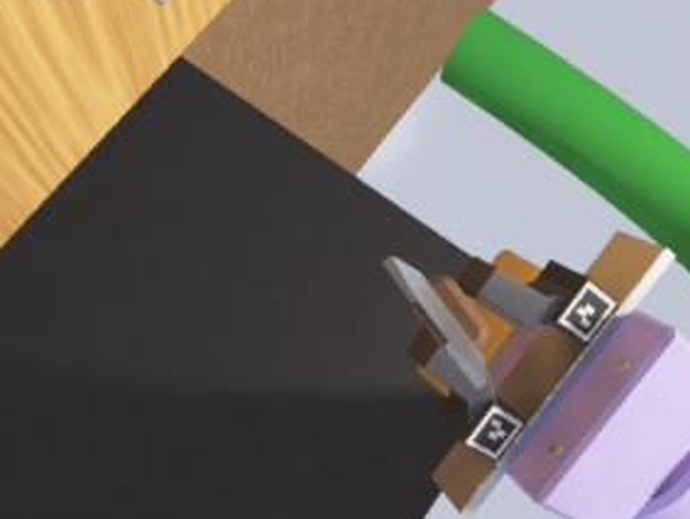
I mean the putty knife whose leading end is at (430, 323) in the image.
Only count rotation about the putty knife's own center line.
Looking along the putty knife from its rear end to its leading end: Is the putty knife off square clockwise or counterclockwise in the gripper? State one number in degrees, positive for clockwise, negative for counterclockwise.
-18
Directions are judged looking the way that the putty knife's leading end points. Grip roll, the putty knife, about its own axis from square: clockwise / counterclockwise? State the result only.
counterclockwise
